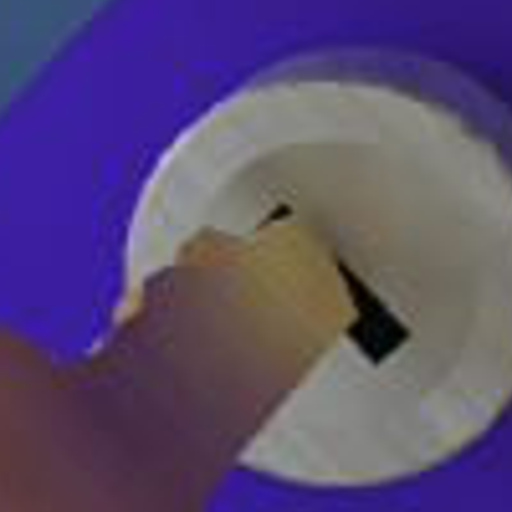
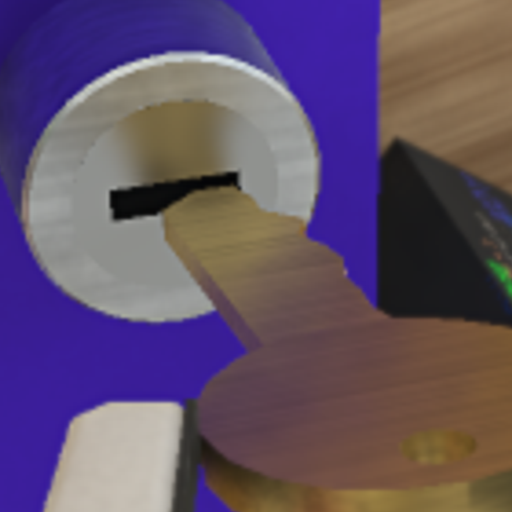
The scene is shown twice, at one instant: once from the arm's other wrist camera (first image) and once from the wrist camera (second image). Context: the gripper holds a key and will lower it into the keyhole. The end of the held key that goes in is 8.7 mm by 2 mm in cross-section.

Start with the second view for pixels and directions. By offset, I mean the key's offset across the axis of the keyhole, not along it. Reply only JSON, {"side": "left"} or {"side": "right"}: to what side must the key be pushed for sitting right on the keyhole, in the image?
{"side": "left"}
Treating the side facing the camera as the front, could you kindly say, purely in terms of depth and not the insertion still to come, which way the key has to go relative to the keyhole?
Toward the front
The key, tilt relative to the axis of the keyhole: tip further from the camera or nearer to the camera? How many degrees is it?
further, 10°
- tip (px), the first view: (299,245)
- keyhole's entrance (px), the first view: (330,284)
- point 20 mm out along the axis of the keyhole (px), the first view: (270,369)
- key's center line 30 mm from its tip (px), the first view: (94,461)
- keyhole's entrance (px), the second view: (175,195)
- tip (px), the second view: (214,202)
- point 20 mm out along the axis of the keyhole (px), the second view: (255,352)
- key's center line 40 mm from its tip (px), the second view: (405,431)
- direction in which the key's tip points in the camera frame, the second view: [-0.34, -0.41, 0.84]
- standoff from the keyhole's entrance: 0.9 mm
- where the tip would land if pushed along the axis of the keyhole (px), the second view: (211,196)
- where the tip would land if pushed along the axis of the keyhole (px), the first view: (301,242)
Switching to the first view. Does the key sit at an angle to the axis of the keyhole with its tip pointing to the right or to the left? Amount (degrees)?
right, 8°
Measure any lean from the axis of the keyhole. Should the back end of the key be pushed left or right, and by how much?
Right, 8°
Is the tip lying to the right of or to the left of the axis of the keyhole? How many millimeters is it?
left, 1.5 mm
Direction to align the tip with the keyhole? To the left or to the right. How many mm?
right, 1.5 mm
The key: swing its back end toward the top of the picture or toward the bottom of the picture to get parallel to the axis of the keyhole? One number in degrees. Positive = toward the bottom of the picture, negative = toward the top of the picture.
-8
